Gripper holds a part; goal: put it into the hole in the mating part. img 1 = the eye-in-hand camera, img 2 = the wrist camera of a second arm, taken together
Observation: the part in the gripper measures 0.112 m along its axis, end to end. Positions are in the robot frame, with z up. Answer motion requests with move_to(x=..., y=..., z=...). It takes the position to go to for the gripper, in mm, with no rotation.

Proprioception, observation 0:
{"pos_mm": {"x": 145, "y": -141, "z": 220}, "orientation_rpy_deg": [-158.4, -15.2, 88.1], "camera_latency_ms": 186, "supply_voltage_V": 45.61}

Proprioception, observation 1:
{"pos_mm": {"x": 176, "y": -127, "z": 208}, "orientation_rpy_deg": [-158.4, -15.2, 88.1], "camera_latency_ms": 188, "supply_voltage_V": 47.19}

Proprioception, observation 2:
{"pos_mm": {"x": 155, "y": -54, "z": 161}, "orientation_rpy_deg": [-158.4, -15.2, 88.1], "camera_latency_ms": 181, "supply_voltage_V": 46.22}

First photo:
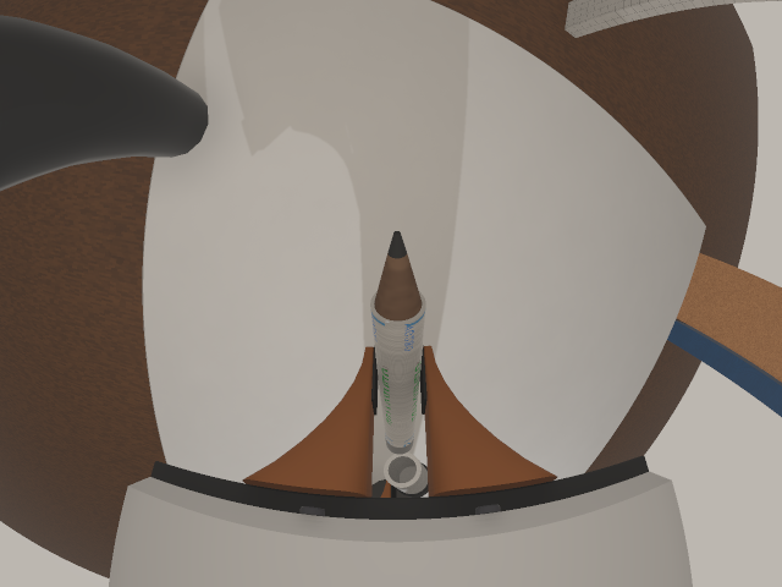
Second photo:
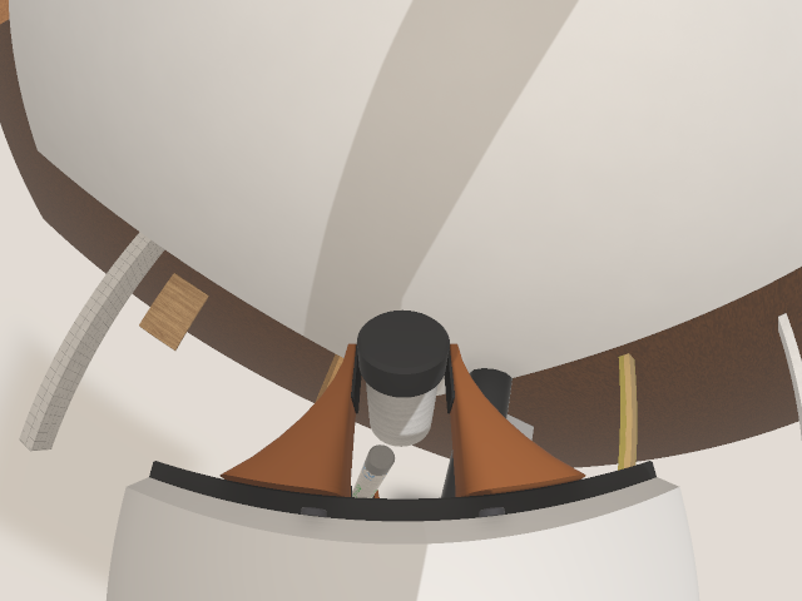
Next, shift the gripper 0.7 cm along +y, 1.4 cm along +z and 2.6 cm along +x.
move_to(x=181, y=-47, z=175)
